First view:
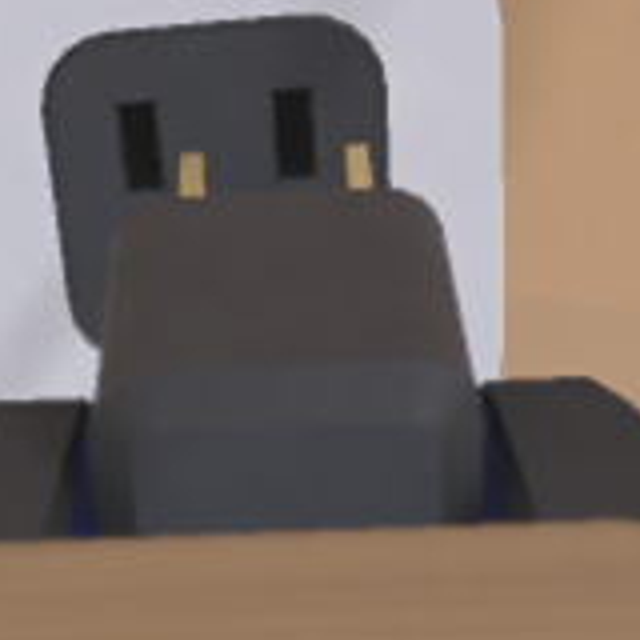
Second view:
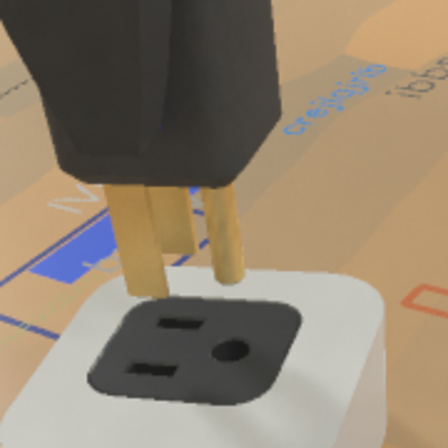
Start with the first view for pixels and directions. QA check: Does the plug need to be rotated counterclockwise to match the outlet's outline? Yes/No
Yes
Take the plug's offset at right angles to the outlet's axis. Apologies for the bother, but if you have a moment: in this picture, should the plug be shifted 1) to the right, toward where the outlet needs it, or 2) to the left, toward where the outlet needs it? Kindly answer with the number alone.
2
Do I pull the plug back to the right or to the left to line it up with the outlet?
left
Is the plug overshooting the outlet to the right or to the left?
right
